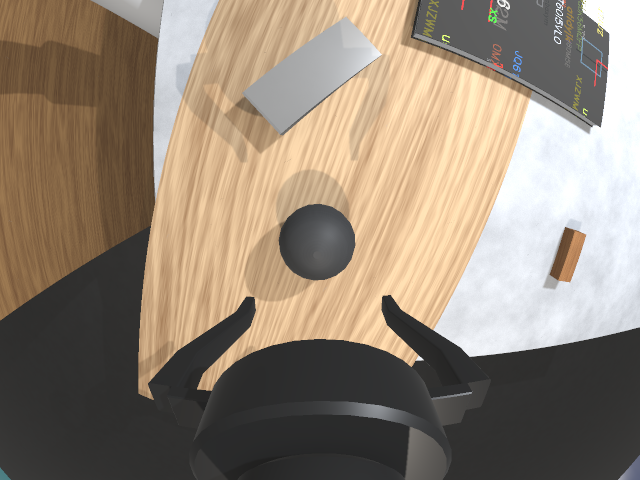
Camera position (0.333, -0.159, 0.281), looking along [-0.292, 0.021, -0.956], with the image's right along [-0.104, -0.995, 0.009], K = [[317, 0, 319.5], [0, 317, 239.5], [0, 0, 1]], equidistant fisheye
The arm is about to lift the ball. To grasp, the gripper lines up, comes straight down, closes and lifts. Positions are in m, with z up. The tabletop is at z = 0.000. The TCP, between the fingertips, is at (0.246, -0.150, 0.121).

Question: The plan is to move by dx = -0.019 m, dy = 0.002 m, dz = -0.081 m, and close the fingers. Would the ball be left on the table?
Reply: Yes.

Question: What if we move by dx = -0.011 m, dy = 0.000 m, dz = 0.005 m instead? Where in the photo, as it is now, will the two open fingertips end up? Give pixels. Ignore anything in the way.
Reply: (257, 325) and (383, 323)

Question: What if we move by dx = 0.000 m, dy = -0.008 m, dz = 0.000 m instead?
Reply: (268, 302) and (395, 300)
